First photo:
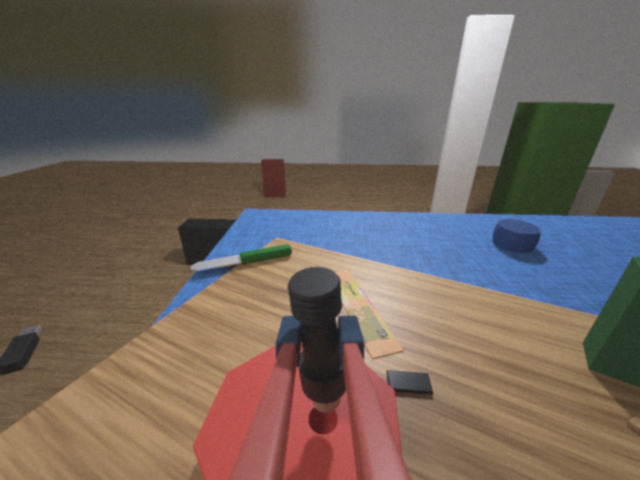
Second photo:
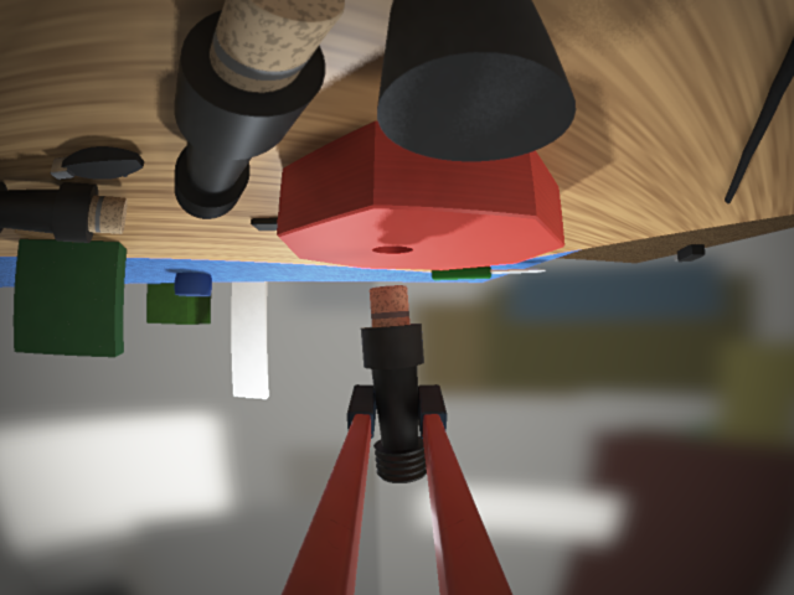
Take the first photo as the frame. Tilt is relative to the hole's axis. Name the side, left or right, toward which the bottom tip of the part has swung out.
right
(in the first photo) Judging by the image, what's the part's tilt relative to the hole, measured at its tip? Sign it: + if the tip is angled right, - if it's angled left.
4°
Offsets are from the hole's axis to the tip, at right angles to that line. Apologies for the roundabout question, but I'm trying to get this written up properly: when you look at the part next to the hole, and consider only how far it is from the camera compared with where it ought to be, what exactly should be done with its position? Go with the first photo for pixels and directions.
Move it closer to the camera
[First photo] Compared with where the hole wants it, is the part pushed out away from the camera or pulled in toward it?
Pushed out
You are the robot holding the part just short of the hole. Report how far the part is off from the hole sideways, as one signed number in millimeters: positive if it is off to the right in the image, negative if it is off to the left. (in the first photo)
+1.9 mm
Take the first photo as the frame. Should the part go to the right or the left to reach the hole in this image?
The left
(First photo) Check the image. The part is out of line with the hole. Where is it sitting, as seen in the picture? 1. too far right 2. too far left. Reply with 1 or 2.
1
